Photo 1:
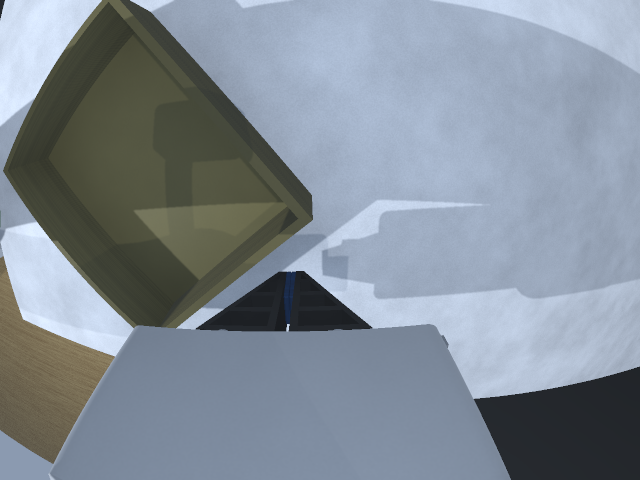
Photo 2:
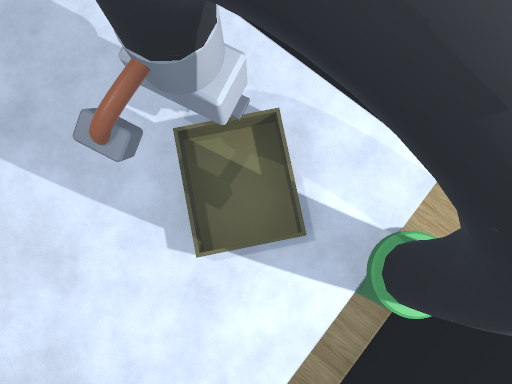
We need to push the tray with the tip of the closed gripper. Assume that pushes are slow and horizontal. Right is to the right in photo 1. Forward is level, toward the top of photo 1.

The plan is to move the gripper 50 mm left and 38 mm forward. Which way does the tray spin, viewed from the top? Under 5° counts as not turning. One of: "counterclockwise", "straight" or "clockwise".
straight

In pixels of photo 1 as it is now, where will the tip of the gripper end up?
[182, 212]

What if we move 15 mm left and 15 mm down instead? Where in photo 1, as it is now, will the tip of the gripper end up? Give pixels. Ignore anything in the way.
[265, 270]

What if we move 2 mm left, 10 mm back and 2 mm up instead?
[288, 303]

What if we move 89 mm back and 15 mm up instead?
[299, 414]

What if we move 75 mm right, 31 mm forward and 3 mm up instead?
[449, 226]

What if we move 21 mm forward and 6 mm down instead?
[291, 240]

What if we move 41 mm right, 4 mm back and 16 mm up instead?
[380, 307]
